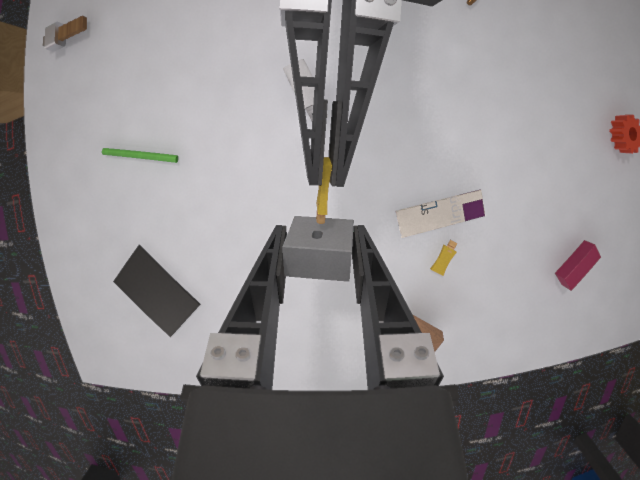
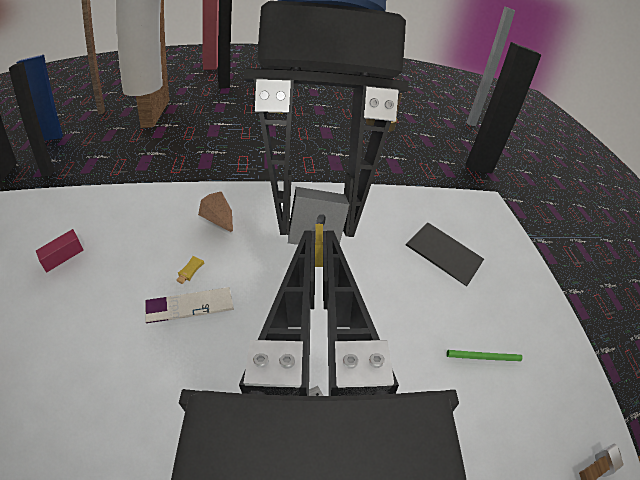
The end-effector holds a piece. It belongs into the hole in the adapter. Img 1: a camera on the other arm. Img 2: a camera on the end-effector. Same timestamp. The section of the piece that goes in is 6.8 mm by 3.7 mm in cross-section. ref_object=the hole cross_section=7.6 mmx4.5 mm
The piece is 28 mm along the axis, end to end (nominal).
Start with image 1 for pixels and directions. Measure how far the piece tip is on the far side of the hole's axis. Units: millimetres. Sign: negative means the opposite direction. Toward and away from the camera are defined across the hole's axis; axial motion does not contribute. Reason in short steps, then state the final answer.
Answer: Image 1: tip at [320, 220], hole at [317, 234]
Image 2: tip at [319, 229], hole at [321, 220]
Let g be the gap along the axis, d the offset away from image 1's camera, and s the offset to the right in image 1
s ≈ 1.3 mm
In image 1 it looks 6.1 mm out along the axis: 0.87 g + 0.5 d = 6.1
In image 2 it looks 4.1 mm out along the axis: 0.43 g + 0.88 d - 0.21 s = 4.1
Solving: g = 5.8 mm, d = 2.1 mm
=> +2.1

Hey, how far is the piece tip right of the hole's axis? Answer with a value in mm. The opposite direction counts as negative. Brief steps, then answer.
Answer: Tip at [320, 220], hole at [317, 234]
Gap along the axis ≈ 5.7 mm
Pushed straight in, it lands at [320, 231]
Its miss has a component of 2.9 px right
Scale that way ≈ 2.23 px/mm
Offset = 2.9 / 2.23 = 1.3 mm
=> +1.3

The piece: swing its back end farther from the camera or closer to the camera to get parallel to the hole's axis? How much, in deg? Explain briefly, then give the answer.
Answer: If it were straight, the piece would be seen about 62° from end-on
It's seen about 63° from end-on
Its back end leans 63 - 62 = 1° farther from the camera, so its tip points closer to the camera
=> 1 degree closer

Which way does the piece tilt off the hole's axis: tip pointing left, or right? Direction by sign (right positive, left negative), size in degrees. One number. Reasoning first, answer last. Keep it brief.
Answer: Tip at [320, 220]
20 mm back along its center line: [324, 178]
If it were straight, that would be at [321, 178]
The difference has a component of 3.2 px right
At about 2.4 px/mm, that's 3.2 / 2.4 = 1.3 mm
Its back end leans asin(1.3 / 20) = 4° that way, so its tip points left
=> -4
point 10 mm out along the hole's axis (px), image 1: [317, 214]
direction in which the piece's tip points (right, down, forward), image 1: [-0.08, 0.86, 0.50]
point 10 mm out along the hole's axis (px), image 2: [322, 228]
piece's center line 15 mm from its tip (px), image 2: [319, 242]
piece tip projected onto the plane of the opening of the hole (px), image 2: [318, 224]

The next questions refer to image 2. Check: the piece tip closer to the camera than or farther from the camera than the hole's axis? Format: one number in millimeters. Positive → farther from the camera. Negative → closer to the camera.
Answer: +1.9
